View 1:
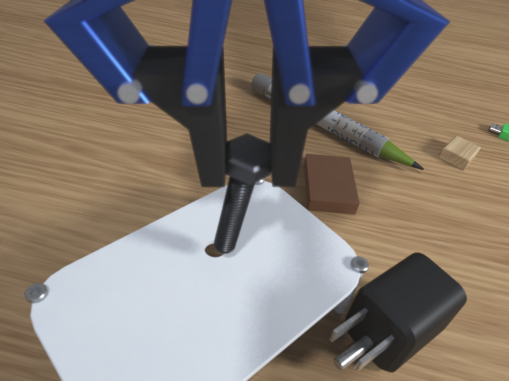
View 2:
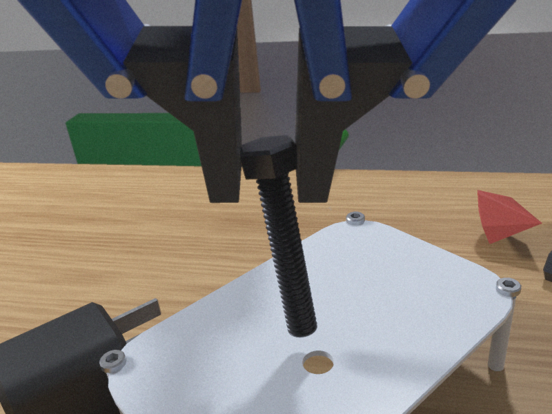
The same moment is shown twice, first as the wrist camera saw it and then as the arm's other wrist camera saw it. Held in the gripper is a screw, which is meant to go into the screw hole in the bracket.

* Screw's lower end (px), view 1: (224, 244)
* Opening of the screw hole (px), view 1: (215, 248)
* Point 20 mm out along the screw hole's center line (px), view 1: (217, 212)
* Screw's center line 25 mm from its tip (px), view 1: (235, 204)
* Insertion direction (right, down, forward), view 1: [-0.10, 0.72, 0.69]
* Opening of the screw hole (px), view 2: (318, 362)
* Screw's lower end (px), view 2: (302, 329)
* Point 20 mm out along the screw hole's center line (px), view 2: (314, 301)
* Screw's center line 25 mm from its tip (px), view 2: (285, 243)
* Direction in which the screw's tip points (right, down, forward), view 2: [0.18, 0.91, 0.37]
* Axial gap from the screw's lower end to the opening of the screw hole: 7.8 mm
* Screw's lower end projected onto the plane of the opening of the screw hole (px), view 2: (304, 351)
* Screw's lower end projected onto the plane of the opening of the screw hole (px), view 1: (223, 258)
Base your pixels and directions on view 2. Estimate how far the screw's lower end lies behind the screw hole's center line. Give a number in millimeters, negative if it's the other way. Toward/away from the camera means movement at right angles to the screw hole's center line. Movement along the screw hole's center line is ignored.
+4.1
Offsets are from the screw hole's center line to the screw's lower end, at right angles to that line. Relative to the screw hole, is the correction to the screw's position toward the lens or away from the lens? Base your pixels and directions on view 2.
Toward the lens
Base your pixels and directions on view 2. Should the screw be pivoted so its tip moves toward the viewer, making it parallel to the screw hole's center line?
No
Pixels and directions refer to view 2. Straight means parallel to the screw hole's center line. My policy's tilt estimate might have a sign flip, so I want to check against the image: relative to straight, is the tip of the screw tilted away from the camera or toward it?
The tip is tilted toward the camera.
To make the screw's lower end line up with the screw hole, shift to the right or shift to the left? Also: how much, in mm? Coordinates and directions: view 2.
3.3 mm right
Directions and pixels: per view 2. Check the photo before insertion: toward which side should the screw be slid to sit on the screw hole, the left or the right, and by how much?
The right, 3.3 mm
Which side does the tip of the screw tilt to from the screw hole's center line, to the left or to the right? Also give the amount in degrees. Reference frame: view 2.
5.7° right
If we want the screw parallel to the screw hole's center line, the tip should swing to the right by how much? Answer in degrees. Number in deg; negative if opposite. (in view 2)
-5.7
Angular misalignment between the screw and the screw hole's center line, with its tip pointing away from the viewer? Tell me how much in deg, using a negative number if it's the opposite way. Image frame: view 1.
+7.8
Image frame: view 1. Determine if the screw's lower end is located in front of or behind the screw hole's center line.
In front
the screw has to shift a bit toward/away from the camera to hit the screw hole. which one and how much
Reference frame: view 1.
away, 4.2 mm
